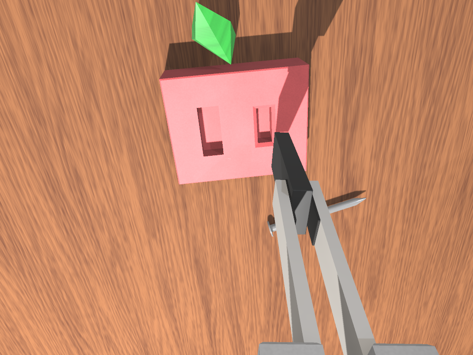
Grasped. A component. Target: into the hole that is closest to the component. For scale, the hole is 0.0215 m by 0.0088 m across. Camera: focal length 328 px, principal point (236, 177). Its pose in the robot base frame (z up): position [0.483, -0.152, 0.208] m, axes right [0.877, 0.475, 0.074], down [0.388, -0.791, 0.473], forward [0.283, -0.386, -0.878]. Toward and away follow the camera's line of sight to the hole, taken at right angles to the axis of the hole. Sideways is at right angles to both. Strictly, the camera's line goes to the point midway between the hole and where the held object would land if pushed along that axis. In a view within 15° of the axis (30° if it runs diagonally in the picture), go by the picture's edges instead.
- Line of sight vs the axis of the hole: 22 degrees
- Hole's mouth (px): (264, 126)

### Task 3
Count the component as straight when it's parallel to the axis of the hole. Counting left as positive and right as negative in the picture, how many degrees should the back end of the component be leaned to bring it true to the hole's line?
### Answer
-3°

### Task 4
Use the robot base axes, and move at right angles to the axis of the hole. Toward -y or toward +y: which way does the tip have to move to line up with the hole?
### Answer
+y

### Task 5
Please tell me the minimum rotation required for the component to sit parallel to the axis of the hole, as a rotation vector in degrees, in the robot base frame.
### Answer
[-2, 3, 0]
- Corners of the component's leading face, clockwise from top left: (274, 131), (288, 132), (284, 166), (271, 166)
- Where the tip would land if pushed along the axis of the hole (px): (272, 135)
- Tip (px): (279, 149)
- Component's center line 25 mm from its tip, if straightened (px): (289, 171)

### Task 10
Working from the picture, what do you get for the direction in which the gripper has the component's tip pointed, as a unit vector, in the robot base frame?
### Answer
[0.06, 0.03, -1.00]
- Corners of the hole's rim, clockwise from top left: (256, 109), (271, 107), (272, 142), (258, 144)

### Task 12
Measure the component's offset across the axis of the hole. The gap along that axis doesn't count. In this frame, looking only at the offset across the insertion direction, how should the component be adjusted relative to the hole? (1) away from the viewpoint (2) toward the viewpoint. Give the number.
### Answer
2

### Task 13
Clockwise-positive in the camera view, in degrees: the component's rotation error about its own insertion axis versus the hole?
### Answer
7°

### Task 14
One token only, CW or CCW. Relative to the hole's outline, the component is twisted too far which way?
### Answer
CW
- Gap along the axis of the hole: 21.5 mm

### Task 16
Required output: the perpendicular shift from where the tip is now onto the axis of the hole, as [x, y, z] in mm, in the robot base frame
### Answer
[-7.1, 2.5, 0.0]

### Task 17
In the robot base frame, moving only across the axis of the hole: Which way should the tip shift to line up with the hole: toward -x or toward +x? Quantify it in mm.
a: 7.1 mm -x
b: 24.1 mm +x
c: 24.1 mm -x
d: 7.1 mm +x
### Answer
a
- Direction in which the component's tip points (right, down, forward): [-0.01, -0.47, 0.88]
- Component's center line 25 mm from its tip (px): (286, 171)
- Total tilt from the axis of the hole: 4 degrees
